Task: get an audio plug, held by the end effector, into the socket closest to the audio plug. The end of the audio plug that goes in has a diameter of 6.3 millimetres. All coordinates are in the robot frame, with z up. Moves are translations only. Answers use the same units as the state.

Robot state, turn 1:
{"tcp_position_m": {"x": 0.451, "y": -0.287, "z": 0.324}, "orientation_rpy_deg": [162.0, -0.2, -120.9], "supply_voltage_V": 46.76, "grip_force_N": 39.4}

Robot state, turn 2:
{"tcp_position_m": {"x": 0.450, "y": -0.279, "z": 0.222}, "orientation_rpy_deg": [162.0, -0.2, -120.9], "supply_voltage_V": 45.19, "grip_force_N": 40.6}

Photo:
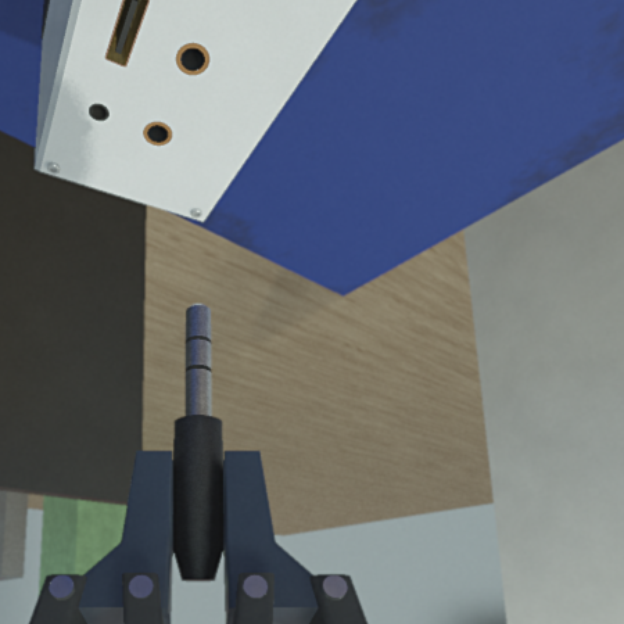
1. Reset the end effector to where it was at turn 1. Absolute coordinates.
{"x": 0.451, "y": -0.287, "z": 0.324}

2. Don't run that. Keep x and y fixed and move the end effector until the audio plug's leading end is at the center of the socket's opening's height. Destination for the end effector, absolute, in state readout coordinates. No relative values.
{"x": 0.450, "y": -0.279, "z": 0.150}
